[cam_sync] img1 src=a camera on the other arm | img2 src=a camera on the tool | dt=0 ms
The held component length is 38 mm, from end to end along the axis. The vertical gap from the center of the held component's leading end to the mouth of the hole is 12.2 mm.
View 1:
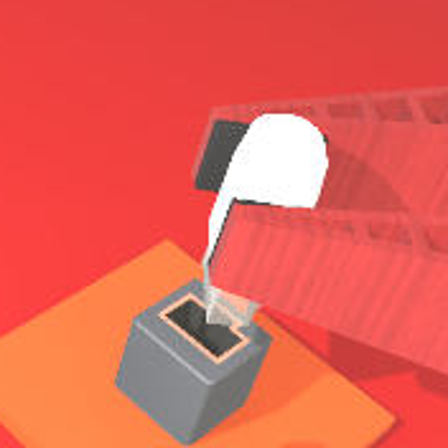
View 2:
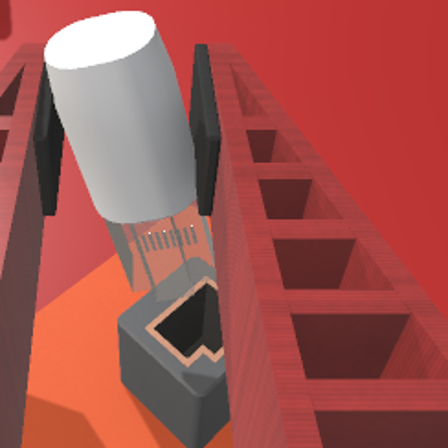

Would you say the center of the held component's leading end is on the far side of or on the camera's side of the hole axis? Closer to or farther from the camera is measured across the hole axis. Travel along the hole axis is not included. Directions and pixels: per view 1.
Camera's side

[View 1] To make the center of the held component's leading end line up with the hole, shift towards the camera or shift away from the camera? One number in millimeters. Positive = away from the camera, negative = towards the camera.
3.6

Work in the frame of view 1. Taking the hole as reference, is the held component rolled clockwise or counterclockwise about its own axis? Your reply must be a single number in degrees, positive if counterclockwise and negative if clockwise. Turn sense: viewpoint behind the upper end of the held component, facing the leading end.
-43.1

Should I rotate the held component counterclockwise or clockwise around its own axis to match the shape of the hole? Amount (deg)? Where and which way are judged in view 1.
Counterclockwise, 43.1°

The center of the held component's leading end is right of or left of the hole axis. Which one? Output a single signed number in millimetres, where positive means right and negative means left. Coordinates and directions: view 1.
1.3

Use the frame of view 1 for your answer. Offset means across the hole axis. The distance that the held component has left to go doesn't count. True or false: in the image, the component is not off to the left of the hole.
True

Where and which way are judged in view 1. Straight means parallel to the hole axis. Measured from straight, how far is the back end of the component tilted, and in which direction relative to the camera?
13.5°, toward the camera

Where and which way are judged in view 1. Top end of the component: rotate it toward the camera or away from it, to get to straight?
Away
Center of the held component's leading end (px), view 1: (224, 293)
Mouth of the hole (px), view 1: (203, 327)
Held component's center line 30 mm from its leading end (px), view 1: (272, 183)
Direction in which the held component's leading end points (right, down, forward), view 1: [-0.12, 0.56, 0.82]
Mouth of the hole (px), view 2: (197, 318)
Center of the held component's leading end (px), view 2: (173, 267)
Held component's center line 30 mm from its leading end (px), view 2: (117, 95)
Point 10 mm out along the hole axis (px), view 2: (200, 277)
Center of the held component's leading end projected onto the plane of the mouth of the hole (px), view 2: (172, 318)
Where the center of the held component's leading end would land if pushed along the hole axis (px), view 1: (205, 344)
